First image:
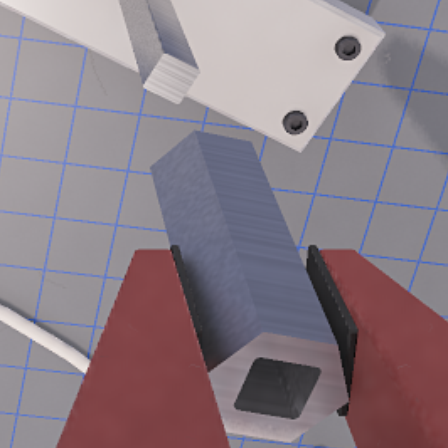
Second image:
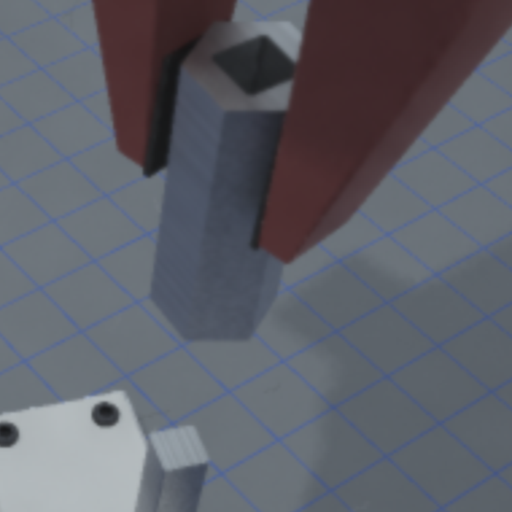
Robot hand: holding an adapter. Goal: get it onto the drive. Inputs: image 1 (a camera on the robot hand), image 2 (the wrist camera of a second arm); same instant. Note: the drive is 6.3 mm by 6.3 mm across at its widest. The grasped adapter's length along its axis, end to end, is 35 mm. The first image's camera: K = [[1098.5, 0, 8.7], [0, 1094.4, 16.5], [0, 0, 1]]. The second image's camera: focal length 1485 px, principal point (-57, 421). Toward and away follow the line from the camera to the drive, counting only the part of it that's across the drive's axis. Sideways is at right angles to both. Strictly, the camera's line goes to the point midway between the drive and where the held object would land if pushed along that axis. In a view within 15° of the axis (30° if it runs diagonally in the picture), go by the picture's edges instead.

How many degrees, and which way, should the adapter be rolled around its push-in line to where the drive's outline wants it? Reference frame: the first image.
14° clockwise.
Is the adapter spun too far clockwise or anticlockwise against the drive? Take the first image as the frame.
anticlockwise
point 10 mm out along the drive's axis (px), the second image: (190, 399)
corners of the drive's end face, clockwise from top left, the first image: (164, 52), (201, 70), (178, 104), (142, 87)
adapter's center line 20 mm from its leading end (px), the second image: (235, 177)
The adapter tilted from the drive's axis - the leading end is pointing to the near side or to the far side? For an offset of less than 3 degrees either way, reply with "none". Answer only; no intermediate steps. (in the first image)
near side
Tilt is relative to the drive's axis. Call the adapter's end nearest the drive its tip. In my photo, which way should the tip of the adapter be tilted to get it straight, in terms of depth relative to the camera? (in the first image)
Away from the camera
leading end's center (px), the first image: (205, 177)
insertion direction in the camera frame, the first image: [-0.01, -0.37, 0.93]
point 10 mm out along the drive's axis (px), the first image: (182, 109)
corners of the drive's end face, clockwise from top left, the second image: (148, 433), (193, 424), (210, 461), (164, 471)
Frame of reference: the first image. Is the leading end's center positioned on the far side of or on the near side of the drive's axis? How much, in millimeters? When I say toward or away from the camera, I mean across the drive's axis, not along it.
0.1 mm to the far side
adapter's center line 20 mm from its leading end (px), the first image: (241, 282)
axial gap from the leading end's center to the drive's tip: 28.4 mm
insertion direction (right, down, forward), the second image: [-0.01, 0.62, 0.78]
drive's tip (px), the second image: (179, 447)
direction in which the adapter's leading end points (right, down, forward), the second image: [0.03, 0.57, 0.82]
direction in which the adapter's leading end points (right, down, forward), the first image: [-0.03, -0.43, 0.90]
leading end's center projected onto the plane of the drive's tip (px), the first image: (171, 79)
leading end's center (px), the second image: (212, 299)
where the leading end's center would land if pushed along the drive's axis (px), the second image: (179, 447)
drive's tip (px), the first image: (171, 78)
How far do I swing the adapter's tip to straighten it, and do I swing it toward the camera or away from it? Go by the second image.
4°, toward the camera
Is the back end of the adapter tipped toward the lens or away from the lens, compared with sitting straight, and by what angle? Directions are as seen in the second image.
Toward the lens, 4°
